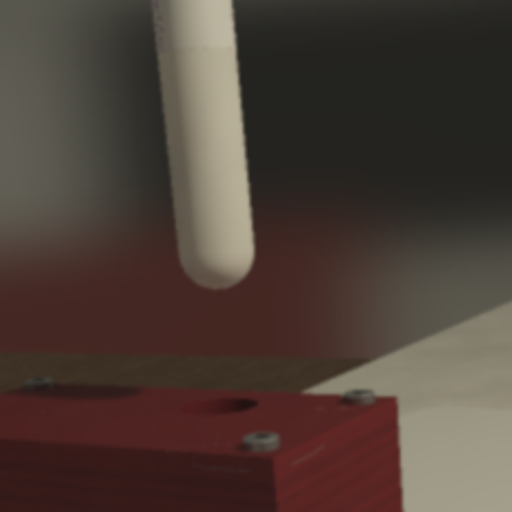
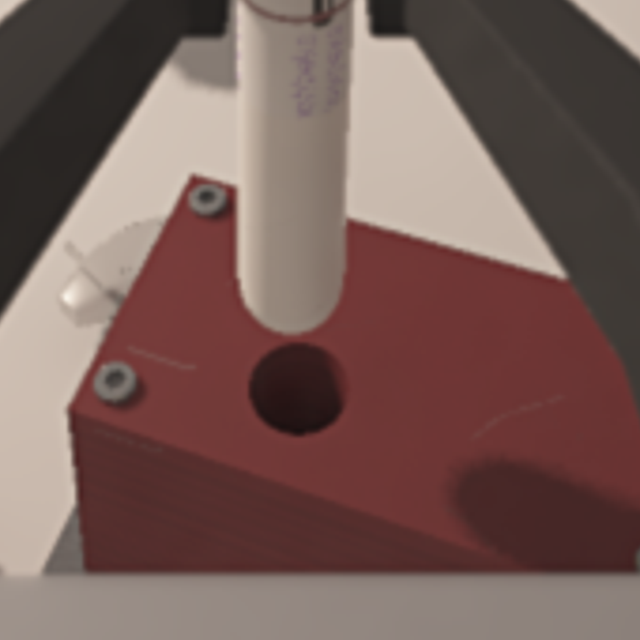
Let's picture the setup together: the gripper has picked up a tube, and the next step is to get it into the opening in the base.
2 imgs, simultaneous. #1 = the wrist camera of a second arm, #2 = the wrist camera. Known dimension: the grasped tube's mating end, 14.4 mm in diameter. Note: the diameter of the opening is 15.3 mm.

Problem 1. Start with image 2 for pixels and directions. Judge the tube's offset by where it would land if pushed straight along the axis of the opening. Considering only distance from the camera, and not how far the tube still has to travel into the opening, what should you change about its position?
Move it farther from the camera
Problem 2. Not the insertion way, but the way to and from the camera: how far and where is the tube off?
4.2 mm too close to the camera
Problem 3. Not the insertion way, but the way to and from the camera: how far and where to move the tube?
4.2 mm farther from the camera
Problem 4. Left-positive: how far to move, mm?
-1.1 mm
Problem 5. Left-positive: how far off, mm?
1.1 mm
